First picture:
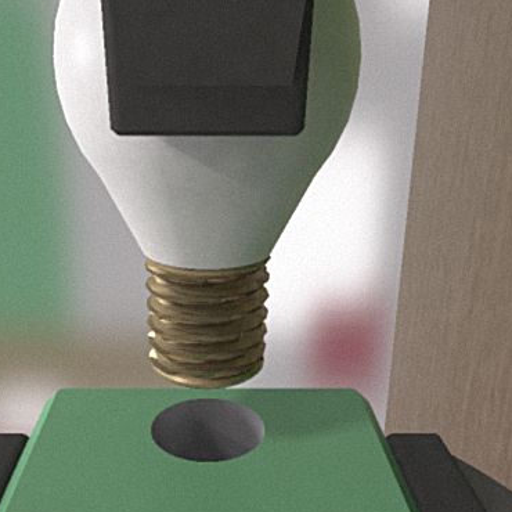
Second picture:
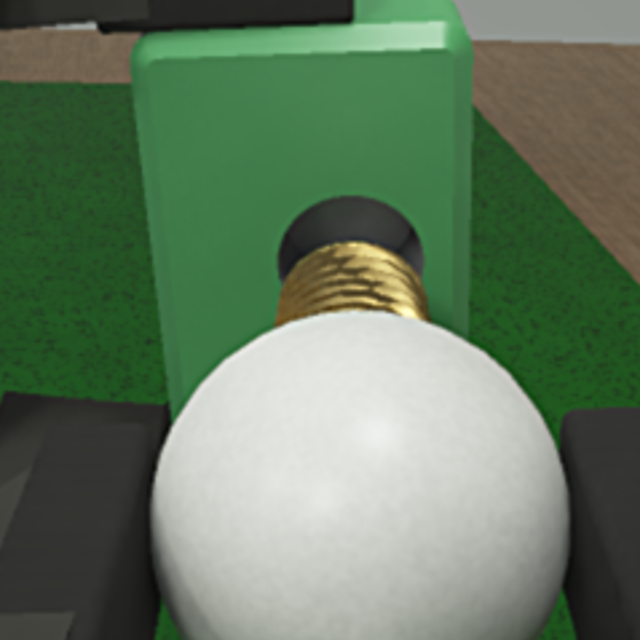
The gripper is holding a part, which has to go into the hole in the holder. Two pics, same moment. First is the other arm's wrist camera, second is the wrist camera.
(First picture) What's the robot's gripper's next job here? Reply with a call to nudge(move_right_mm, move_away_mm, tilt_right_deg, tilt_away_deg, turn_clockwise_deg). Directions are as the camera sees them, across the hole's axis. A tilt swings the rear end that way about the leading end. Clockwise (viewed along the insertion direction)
nudge(0.0, 0.0, 0, 0, 0)
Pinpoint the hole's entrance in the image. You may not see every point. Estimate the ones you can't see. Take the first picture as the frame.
(207, 427)
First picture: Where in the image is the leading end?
(207, 362)
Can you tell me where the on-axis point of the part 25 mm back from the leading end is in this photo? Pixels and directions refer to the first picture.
(207, 184)
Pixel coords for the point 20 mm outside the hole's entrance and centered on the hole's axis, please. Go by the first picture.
(207, 307)
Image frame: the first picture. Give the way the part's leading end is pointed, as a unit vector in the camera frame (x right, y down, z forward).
[0.00, 0.86, 0.50]
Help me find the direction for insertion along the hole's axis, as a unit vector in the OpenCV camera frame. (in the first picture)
[0.00, 0.86, 0.50]
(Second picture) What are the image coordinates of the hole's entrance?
(350, 263)
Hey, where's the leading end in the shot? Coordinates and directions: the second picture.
(352, 307)
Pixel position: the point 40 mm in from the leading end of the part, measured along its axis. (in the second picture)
(360, 538)
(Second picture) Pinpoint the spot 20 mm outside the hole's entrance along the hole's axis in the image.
(353, 345)
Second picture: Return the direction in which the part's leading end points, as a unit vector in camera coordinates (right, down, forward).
[-0.01, -0.45, 0.89]
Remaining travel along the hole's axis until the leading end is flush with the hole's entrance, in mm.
11.4 mm
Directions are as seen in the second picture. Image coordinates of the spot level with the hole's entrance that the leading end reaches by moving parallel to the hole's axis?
(350, 263)
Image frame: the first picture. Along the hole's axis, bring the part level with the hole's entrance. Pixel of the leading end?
(207, 427)
